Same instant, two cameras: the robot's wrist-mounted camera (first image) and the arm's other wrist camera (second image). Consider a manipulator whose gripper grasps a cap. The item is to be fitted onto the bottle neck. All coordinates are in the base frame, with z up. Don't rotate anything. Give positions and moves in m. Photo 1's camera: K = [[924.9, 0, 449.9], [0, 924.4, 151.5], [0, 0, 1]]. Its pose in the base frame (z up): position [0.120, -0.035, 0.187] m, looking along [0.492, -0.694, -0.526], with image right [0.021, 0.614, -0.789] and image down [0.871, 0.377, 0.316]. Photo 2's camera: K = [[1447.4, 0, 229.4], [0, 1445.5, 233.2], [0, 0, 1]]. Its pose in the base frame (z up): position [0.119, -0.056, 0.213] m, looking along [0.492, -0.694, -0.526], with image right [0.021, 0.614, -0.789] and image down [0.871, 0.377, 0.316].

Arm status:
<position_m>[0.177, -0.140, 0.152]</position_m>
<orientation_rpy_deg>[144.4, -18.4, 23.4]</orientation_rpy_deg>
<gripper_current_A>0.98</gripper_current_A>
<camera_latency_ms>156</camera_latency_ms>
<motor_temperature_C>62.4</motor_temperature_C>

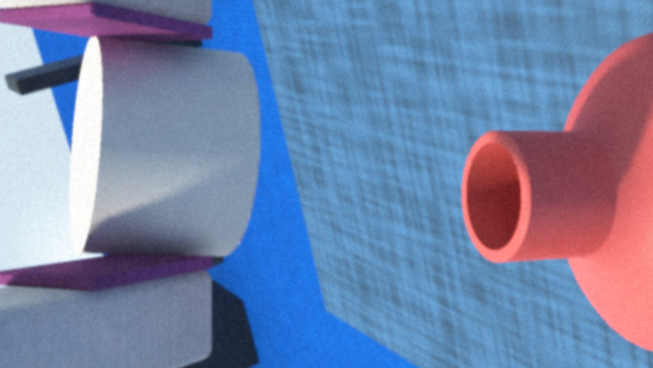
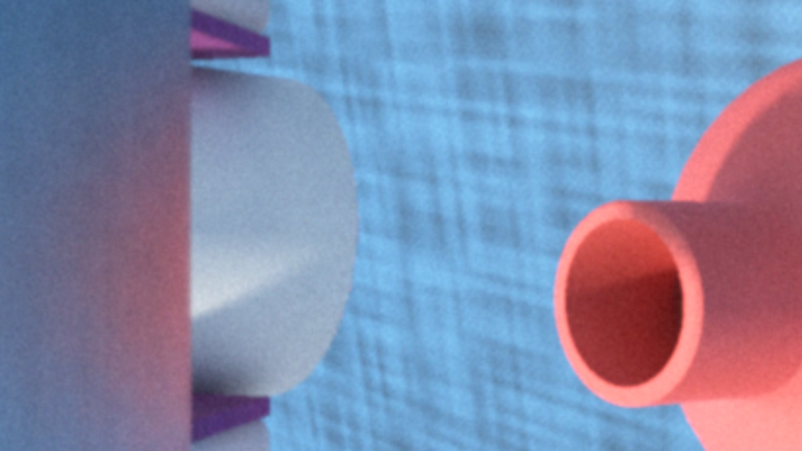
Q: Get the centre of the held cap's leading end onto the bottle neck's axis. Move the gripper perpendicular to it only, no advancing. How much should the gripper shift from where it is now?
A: [0.007, 0.000, 0.002]
